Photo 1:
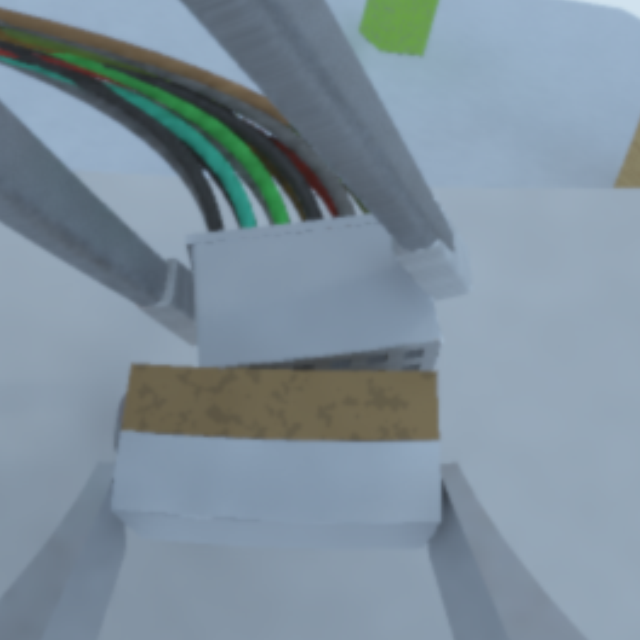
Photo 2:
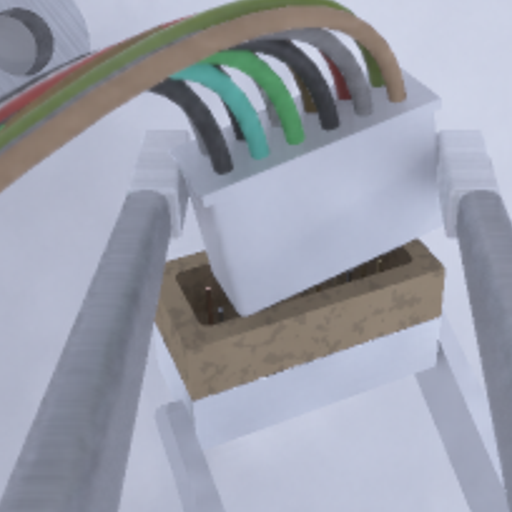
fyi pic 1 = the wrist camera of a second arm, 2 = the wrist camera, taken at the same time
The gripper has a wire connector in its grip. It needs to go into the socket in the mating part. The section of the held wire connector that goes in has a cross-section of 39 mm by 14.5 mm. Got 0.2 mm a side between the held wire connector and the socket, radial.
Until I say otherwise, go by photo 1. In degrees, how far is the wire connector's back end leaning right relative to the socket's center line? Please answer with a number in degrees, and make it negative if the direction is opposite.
-9

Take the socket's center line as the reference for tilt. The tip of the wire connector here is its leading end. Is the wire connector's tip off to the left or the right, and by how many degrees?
The right, 9°

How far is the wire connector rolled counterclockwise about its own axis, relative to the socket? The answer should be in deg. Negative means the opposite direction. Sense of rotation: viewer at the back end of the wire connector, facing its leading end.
1

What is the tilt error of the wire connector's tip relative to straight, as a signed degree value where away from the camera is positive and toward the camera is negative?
-2°

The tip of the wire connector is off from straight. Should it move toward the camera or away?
away

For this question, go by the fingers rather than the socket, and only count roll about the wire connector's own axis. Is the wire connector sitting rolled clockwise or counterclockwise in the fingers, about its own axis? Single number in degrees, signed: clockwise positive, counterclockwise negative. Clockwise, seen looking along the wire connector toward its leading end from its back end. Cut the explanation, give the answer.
-26

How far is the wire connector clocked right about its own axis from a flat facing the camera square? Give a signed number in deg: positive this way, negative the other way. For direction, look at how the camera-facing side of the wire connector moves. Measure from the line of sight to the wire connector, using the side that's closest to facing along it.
4

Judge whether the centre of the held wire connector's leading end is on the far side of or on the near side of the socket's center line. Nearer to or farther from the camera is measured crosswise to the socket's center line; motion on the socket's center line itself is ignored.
near side
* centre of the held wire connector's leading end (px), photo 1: [321, 374]
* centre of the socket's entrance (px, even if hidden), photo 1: [285, 395]
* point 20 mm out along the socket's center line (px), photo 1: [291, 289]
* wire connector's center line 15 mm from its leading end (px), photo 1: [310, 296]
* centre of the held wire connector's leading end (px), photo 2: [329, 247]
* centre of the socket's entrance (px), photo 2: [295, 267]
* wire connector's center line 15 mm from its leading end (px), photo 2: [315, 178]
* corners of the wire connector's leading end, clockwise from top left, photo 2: [210, 269], [404, 184], [448, 225], [242, 320]
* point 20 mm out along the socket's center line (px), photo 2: [294, 171]
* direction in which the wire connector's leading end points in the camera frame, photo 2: [0.16, 0.80, 0.58]
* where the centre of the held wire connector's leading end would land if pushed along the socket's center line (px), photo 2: [328, 262]
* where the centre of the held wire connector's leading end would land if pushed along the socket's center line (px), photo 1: [321, 393]
